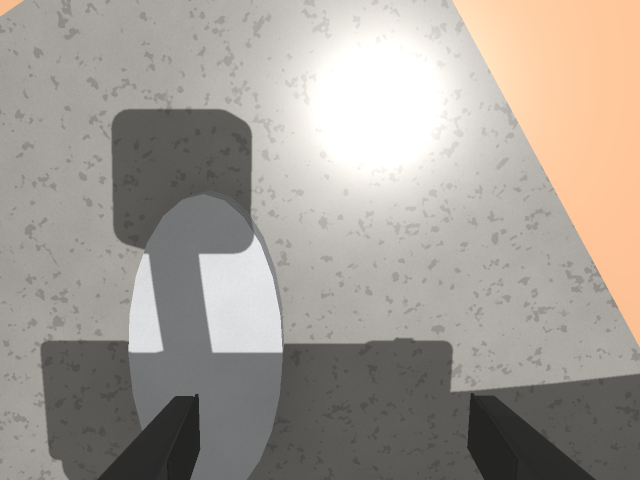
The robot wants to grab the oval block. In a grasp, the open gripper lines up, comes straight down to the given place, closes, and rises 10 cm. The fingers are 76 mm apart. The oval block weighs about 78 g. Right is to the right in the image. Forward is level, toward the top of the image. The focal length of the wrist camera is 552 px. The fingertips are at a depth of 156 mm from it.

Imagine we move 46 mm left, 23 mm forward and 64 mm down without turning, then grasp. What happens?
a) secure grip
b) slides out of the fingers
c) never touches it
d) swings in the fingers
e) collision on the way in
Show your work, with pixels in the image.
Open fingertips: (106, 283) and (304, 284)
Their height above the table: 8 mm
Way in: clear.
The fingers overlap it by 7 mm from their tips.
Width at the pads: 55 mm
Once gripped, the pads press on it about 10° from head-on.
Weight: about 78 g
Center of mass: (209, 348), 26 mm horizontally from the middle of where it's gripped
The pads can hold that.
Answer: a

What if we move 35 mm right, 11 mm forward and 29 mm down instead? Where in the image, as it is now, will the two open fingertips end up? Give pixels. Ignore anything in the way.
(320, 344) and (546, 344)

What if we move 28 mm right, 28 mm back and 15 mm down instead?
(301, 479) and (537, 477)

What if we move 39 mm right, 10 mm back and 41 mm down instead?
(332, 388) and (541, 387)
